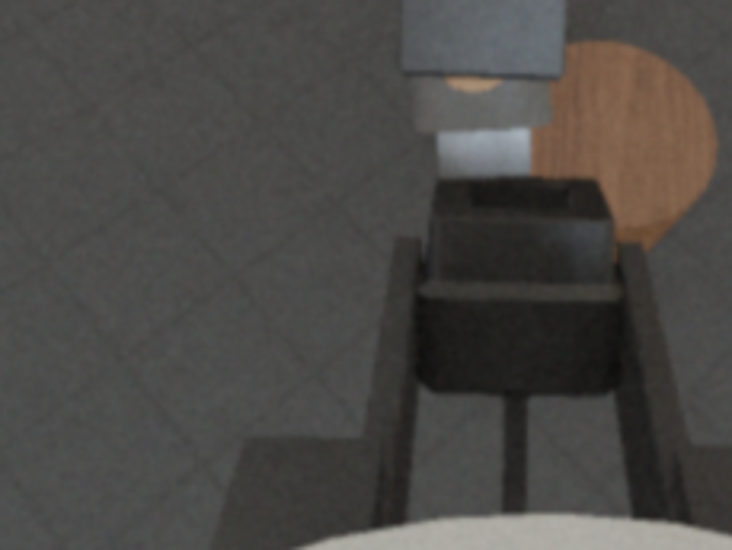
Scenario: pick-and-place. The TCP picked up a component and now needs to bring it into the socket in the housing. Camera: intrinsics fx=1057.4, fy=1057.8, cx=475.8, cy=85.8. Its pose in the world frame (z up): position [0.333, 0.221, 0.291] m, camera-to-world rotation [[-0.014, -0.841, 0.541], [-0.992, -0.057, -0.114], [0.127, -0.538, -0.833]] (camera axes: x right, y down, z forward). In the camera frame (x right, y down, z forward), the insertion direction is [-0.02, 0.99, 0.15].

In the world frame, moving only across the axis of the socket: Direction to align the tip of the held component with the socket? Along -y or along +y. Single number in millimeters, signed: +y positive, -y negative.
-4.0

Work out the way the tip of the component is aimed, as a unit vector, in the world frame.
[-0.74, -0.13, -0.65]

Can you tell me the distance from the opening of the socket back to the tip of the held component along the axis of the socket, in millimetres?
2.8 mm

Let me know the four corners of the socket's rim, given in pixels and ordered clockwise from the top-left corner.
(472, 183), (565, 184), (572, 209), (470, 207)

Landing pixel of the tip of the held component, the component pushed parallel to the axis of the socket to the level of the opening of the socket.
(486, 186)

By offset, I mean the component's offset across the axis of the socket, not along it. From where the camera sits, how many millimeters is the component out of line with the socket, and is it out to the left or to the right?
4.7 mm, to the left

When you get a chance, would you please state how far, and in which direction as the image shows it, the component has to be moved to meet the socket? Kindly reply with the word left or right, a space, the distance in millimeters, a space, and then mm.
right 4.7 mm

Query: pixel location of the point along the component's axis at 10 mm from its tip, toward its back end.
(483, 98)

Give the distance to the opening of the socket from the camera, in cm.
14.8 cm

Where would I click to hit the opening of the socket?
(520, 195)

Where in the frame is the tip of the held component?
(487, 167)

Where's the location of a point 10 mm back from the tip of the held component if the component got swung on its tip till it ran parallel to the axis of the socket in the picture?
(488, 98)

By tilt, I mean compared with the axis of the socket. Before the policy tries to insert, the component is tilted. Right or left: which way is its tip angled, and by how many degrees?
Right, 4 degrees

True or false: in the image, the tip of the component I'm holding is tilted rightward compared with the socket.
True

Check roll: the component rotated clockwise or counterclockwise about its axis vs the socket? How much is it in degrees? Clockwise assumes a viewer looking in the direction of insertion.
Clockwise, 2 degrees

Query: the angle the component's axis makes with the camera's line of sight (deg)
77 degrees

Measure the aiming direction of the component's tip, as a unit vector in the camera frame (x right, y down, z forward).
[0.06, 0.99, 0.16]

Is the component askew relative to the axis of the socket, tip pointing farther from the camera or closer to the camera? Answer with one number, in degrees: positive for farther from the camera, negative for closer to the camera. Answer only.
+1

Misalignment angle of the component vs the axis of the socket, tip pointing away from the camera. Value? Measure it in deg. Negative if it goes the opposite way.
+1

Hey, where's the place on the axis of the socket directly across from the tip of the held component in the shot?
(520, 175)

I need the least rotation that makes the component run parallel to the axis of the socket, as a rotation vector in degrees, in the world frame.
[3, 0, -3]
